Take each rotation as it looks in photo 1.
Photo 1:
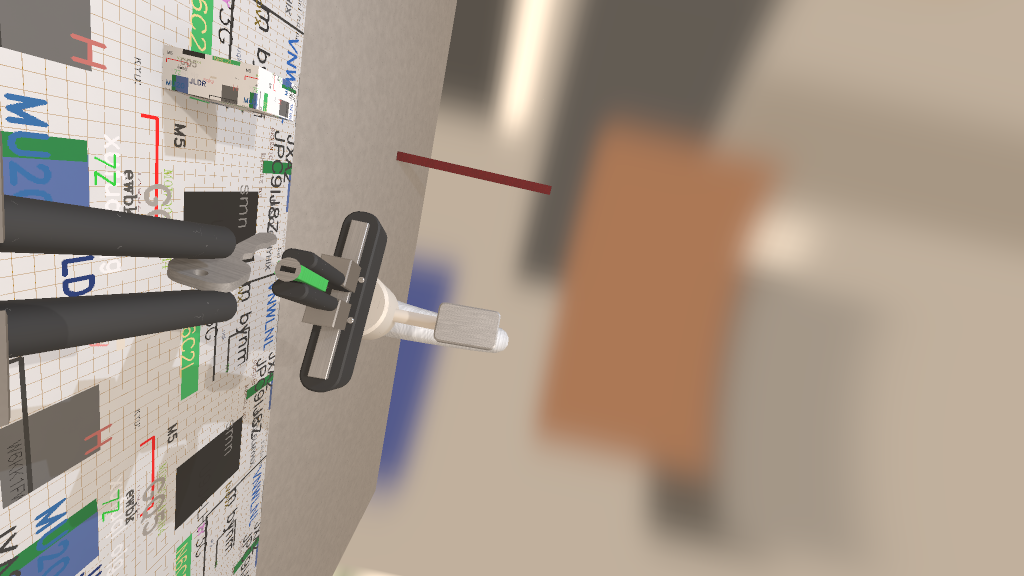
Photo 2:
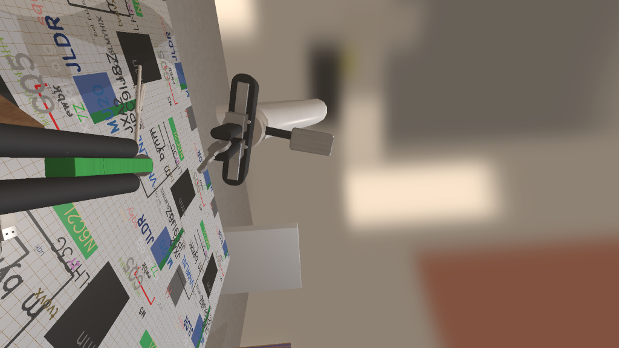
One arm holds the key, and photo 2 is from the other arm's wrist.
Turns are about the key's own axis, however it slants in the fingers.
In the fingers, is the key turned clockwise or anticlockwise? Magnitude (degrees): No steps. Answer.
Clockwise, 22.3 degrees
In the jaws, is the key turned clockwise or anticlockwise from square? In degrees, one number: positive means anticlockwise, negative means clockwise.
-22.3
